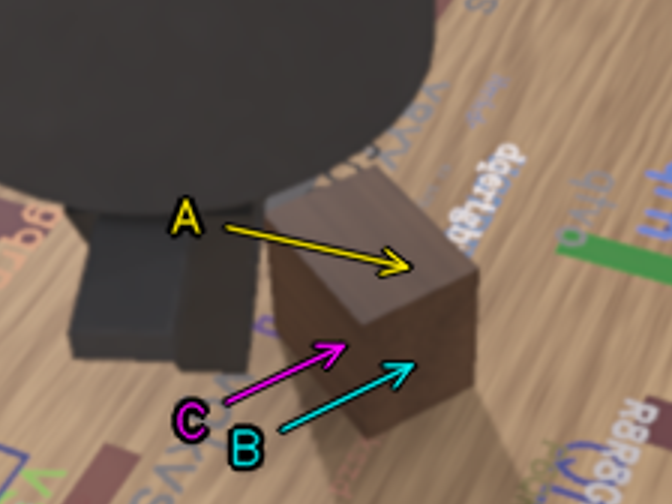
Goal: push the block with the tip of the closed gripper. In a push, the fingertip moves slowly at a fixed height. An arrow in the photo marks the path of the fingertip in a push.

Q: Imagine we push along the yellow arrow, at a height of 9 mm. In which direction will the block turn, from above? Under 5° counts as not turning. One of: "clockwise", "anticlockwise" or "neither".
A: clockwise
